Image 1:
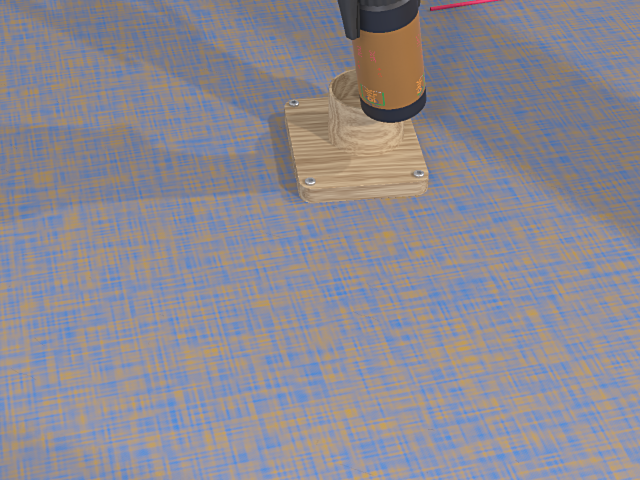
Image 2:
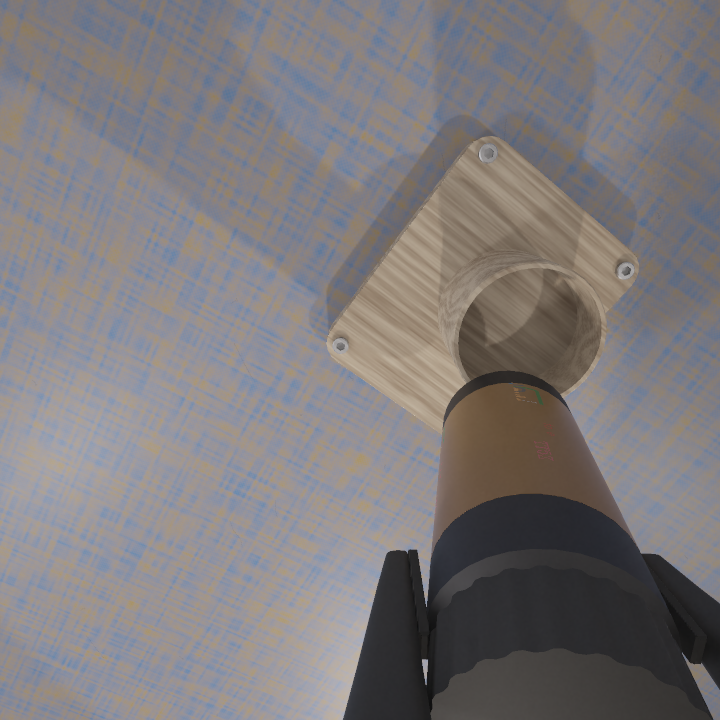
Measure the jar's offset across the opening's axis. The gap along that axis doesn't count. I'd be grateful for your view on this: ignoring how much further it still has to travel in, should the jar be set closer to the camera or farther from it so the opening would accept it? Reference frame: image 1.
farther
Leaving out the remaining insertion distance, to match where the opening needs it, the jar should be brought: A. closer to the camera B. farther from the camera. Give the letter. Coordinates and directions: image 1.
B
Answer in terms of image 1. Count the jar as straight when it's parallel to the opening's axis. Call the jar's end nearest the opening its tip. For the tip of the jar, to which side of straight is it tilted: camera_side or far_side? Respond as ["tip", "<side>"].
["tip", "far_side"]
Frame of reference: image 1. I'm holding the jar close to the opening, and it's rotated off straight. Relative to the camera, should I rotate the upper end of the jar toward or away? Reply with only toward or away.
away
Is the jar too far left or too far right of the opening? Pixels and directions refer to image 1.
right
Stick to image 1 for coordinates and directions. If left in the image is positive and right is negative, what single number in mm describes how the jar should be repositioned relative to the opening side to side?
+13.7 mm
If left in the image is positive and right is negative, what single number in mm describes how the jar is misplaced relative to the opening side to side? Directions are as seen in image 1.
-13.7 mm
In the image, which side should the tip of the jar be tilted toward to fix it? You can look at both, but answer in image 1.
Left
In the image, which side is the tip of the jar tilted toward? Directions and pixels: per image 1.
Right
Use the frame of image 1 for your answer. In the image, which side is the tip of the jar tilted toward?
Right
